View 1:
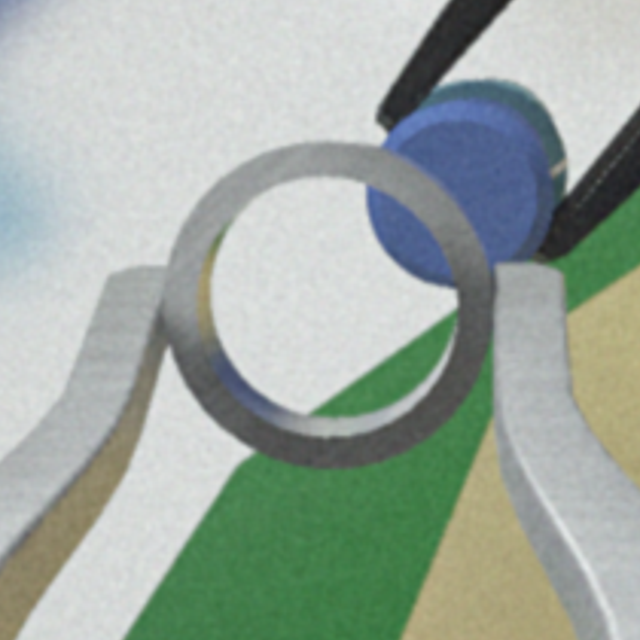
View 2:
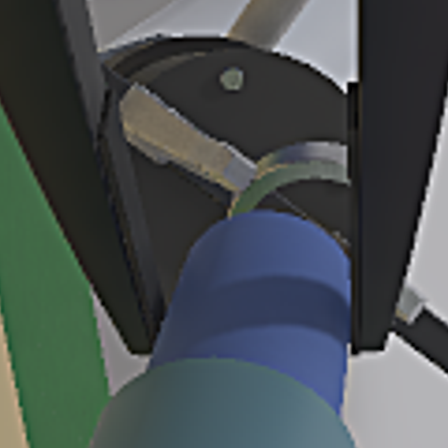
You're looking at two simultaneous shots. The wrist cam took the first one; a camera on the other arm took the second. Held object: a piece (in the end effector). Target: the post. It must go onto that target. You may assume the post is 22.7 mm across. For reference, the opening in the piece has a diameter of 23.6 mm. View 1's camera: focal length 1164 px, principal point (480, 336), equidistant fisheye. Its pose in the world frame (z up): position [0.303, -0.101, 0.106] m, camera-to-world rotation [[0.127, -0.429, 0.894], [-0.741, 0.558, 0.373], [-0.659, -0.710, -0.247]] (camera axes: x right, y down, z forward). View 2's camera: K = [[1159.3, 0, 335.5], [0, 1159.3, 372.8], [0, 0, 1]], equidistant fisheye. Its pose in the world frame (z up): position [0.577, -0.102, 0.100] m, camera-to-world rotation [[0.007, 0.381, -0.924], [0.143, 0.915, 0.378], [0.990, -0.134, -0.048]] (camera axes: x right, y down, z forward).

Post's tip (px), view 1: (458, 198)
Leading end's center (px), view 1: (333, 297)
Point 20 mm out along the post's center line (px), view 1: (445, 218)
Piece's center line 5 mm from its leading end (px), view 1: (326, 307)
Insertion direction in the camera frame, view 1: [0.04, -0.22, 0.97]
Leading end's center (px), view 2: (318, 243)
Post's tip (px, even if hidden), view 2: (270, 280)
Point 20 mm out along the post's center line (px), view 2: (287, 210)
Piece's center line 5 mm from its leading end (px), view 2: (320, 227)
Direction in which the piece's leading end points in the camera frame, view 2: [-0.05, 0.61, -0.79]
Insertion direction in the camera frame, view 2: [-0.08, 0.58, -0.81]
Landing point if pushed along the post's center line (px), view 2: (297, 352)
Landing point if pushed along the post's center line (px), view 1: (376, 250)
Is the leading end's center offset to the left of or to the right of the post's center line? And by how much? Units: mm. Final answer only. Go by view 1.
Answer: Left, 9.9 mm
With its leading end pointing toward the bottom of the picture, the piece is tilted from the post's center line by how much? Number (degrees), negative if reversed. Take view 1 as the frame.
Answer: 0.6
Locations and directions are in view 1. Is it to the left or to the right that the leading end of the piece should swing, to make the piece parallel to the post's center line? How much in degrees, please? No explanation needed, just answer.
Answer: Right, 2.5°
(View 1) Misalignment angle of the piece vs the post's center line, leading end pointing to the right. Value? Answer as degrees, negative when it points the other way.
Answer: -2.5
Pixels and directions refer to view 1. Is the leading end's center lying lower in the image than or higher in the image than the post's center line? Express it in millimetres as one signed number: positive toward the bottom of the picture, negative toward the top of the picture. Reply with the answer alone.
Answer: 6.3
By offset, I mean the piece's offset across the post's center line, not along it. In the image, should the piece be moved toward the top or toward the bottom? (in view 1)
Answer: Top
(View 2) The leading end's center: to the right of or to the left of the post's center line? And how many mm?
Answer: Right, 5.5 mm
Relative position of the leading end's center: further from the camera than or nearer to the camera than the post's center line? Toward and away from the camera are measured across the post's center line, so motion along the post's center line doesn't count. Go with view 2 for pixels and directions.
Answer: Further
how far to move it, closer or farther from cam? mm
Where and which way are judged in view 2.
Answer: closer, 10.3 mm
